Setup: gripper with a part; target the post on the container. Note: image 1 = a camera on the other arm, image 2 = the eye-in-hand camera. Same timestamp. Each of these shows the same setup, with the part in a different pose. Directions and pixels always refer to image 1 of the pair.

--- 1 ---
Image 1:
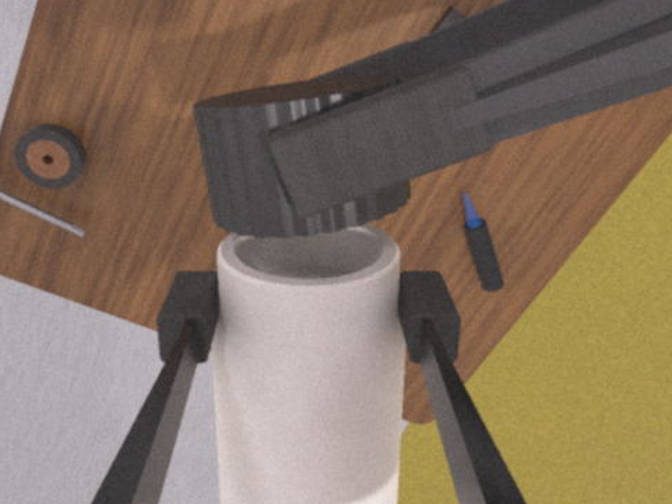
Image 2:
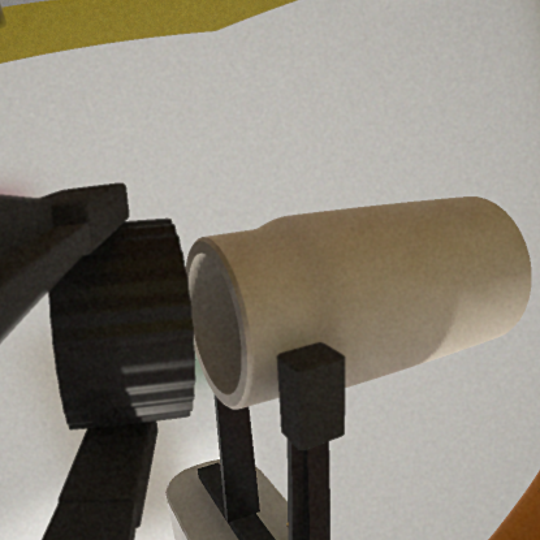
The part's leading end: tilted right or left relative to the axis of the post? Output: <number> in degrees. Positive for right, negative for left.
8

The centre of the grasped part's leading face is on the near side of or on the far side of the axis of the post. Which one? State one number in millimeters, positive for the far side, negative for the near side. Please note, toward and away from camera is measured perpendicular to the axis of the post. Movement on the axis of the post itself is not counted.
4

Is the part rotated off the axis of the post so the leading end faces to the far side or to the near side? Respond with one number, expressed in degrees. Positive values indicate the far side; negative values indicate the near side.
-3

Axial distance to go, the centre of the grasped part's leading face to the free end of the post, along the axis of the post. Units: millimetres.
10 mm

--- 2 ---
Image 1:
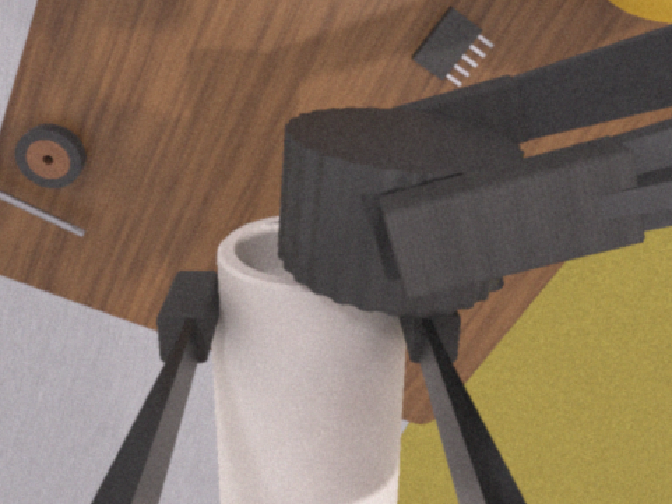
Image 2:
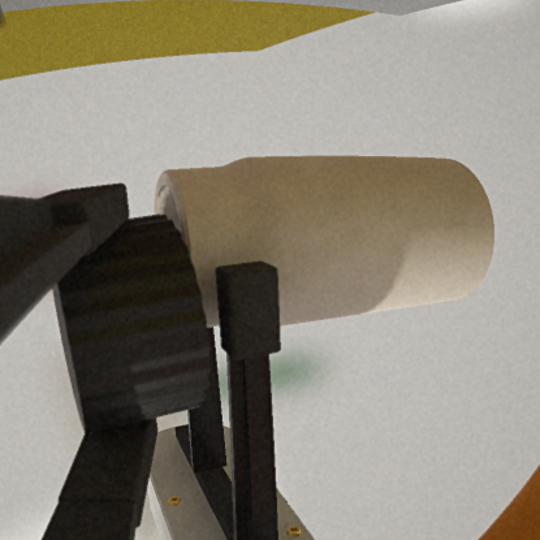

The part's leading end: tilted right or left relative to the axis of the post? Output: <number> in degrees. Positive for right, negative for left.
-4

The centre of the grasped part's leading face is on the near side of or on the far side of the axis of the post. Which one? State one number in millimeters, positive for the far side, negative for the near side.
-12

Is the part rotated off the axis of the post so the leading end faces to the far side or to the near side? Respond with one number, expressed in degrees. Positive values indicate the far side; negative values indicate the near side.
2

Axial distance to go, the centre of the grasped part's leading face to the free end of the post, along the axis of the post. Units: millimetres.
3 mm

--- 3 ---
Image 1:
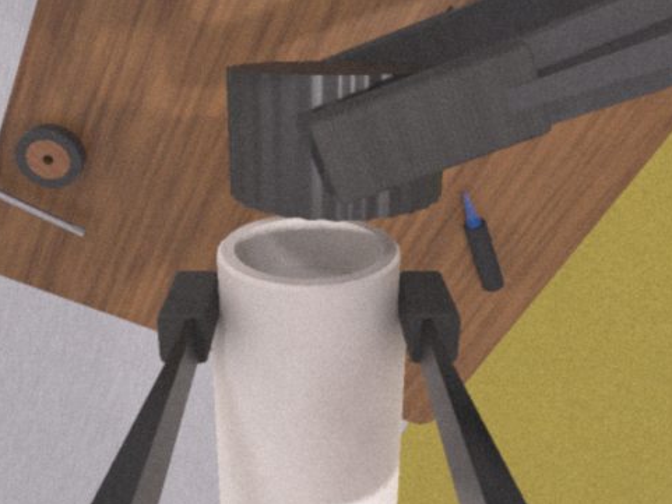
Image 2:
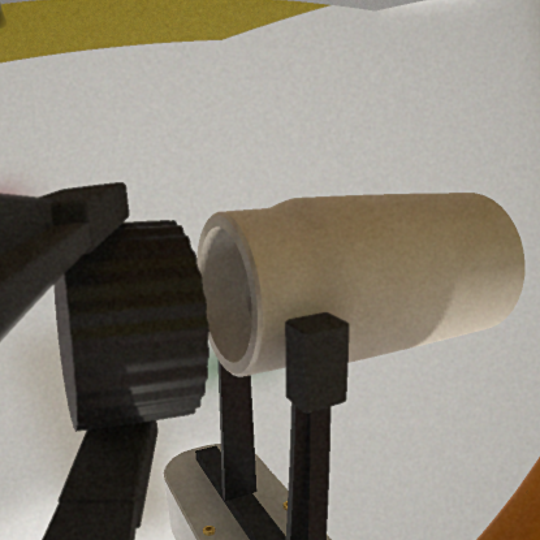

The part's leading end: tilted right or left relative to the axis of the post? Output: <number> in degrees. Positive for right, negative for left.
0

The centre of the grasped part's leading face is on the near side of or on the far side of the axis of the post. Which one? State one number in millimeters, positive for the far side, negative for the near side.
-2

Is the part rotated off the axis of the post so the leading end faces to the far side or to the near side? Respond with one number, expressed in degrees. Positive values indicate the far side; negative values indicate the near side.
-3

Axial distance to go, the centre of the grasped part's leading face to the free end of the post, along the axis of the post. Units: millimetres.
16 mm
